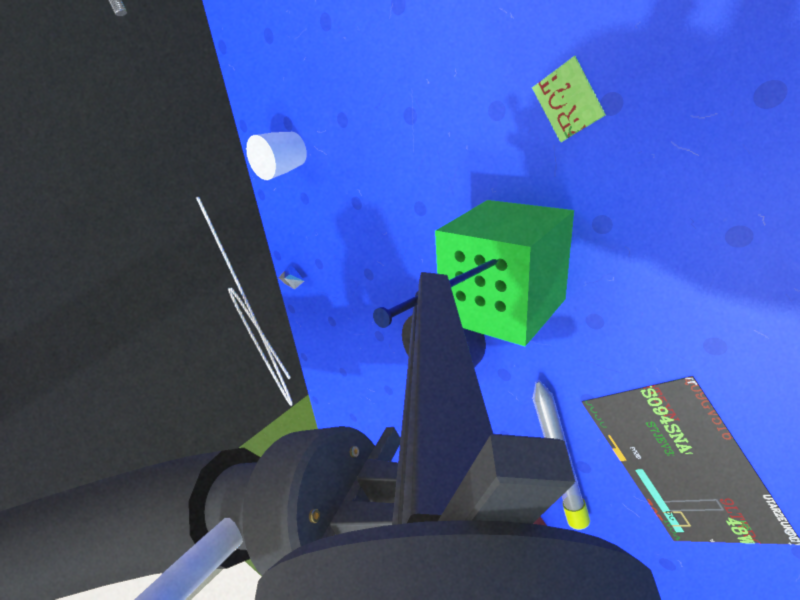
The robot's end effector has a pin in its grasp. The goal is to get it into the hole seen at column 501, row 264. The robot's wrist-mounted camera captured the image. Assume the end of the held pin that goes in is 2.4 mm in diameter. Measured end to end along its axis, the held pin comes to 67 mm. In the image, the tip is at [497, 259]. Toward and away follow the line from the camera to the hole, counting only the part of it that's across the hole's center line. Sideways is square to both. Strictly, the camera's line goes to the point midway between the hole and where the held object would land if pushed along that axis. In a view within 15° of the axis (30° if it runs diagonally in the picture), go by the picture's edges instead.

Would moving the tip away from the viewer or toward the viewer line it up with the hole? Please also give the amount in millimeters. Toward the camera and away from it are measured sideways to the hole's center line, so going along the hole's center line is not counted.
away, 4.9 mm
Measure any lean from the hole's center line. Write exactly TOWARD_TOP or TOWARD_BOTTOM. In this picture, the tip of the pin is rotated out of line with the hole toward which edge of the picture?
TOWARD_BOTTOM
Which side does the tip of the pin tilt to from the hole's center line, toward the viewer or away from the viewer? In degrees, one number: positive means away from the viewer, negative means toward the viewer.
8
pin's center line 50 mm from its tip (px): [420, 298]
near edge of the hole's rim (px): [505, 261]
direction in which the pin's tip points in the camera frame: [0.59, -0.28, 0.75]
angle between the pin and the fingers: 43°
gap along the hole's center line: 6.5 mm
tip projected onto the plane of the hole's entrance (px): [506, 253]
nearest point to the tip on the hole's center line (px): [493, 271]
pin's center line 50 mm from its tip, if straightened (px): [417, 324]
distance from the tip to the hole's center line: 5.3 mm
